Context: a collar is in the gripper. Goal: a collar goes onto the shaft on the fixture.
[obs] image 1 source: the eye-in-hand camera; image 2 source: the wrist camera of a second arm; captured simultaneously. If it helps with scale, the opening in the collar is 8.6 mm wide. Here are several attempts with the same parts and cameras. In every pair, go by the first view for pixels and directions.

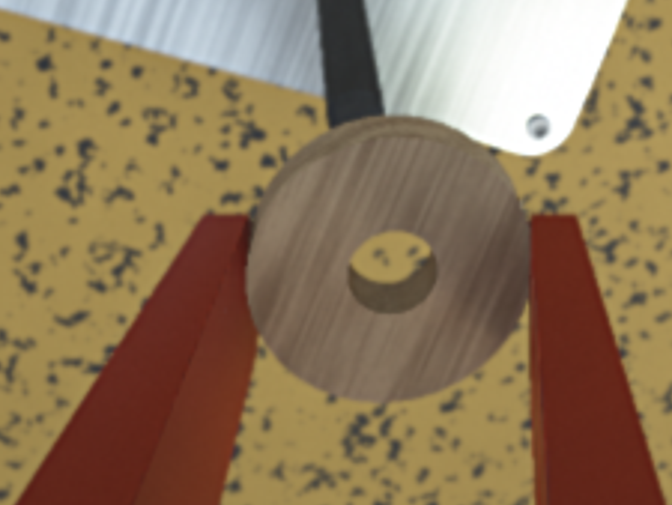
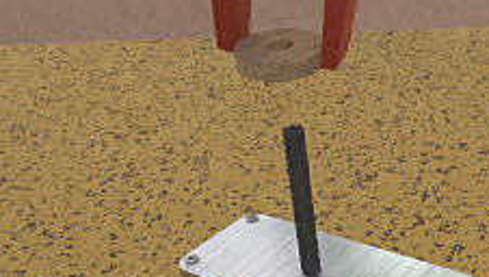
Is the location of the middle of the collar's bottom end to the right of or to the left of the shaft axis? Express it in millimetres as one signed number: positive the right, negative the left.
1.5
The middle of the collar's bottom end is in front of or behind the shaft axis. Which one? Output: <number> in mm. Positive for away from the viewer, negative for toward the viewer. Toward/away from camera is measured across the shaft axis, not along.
3.2
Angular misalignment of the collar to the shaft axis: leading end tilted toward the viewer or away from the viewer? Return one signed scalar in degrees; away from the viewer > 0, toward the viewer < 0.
5

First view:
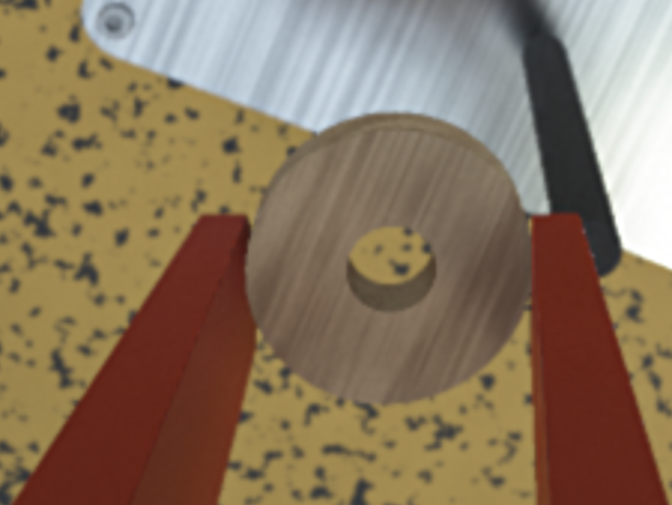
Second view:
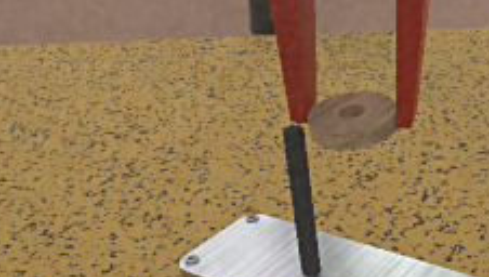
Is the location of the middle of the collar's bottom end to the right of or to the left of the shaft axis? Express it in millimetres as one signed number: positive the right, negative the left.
-20.2
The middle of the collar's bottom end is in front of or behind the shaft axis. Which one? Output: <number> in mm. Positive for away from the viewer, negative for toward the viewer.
-4.6
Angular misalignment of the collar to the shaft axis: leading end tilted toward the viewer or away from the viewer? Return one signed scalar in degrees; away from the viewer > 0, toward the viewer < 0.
5

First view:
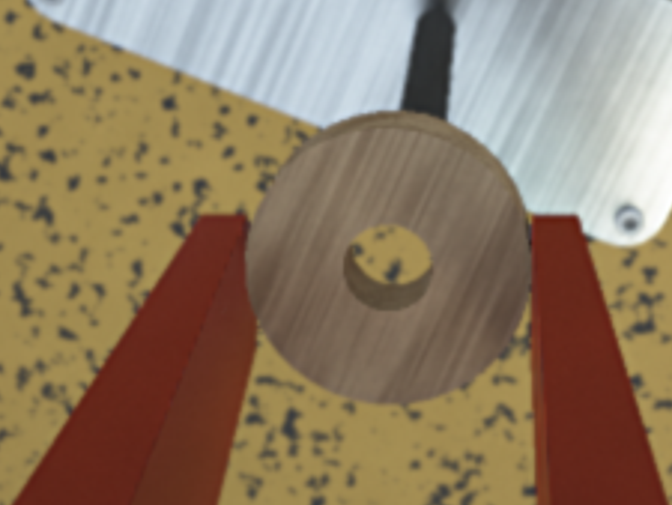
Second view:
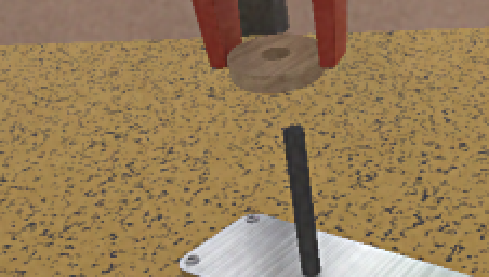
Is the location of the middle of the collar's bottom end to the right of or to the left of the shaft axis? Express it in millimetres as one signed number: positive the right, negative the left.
-1.1
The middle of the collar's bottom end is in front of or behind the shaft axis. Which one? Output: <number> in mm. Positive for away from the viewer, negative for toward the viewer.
-6.8
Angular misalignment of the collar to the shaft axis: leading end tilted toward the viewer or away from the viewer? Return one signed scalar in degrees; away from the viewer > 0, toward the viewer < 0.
7

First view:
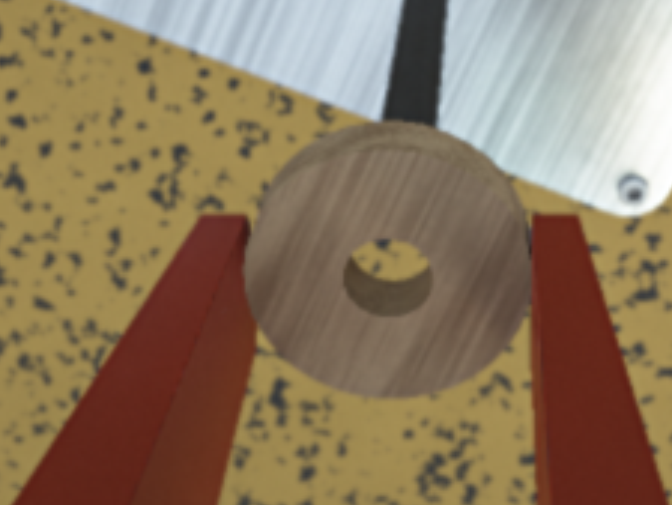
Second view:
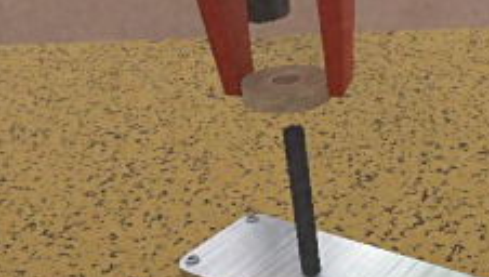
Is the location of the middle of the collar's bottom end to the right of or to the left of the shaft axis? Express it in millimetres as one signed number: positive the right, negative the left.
0.0
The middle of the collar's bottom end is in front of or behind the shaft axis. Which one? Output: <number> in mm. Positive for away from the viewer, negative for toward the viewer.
0.0
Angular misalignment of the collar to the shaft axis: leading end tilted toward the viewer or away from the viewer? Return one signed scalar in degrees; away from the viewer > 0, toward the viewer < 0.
0

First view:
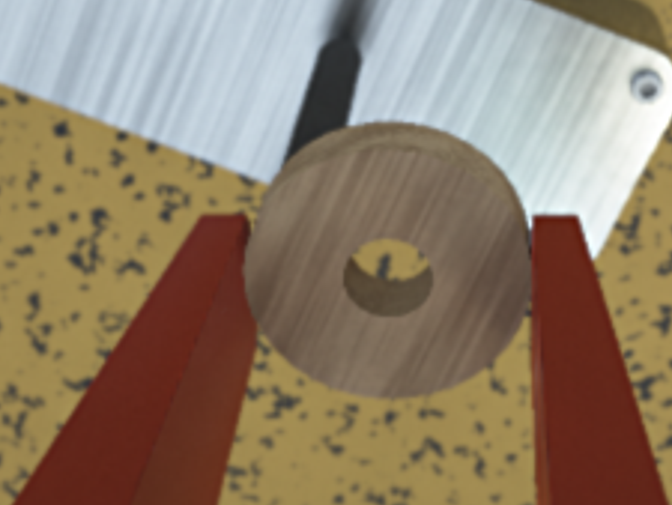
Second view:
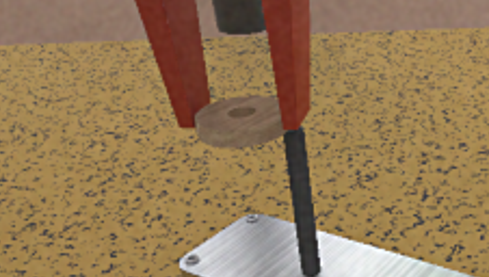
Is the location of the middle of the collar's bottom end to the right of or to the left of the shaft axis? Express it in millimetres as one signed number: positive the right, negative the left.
10.7
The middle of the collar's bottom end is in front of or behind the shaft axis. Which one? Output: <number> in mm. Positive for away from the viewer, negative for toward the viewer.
-10.5
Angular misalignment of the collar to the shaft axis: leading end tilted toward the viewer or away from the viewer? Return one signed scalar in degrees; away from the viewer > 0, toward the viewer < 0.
0

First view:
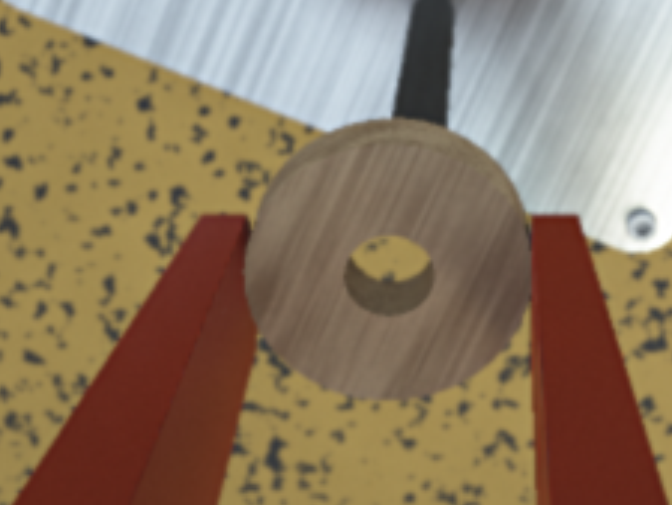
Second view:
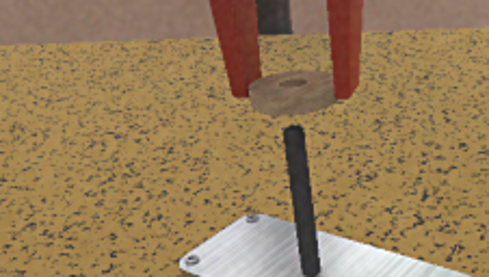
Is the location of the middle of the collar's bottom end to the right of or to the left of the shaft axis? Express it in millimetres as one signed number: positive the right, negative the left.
-1.1
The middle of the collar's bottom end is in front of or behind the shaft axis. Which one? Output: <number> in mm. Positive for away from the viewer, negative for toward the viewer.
2.3
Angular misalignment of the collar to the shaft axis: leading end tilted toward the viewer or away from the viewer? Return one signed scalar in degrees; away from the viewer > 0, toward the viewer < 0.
-2
